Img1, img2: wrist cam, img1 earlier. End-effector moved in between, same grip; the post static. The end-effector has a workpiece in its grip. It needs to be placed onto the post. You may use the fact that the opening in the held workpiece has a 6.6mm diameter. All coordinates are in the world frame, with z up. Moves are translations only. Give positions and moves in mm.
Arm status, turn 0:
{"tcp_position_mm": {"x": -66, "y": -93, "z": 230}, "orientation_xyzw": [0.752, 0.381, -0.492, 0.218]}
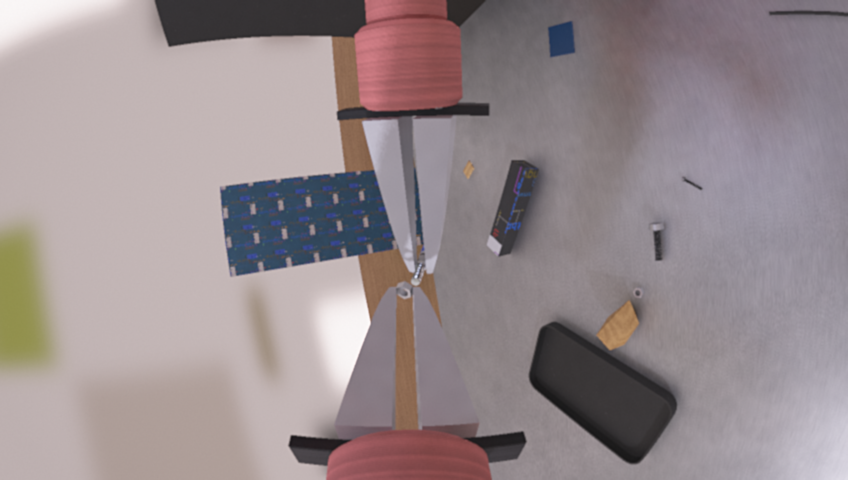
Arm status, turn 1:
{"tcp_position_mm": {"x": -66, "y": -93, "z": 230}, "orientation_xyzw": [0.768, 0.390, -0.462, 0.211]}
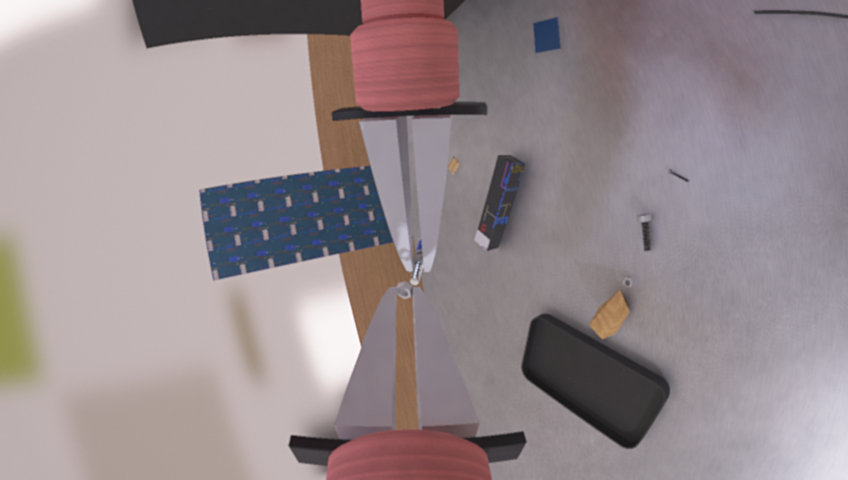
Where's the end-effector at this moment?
{"x": -66, "y": -93, "z": 230}
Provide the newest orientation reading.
[0.768, 0.390, -0.462, 0.211]
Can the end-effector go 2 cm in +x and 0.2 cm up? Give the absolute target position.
{"x": -46, "y": -93, "z": 232}
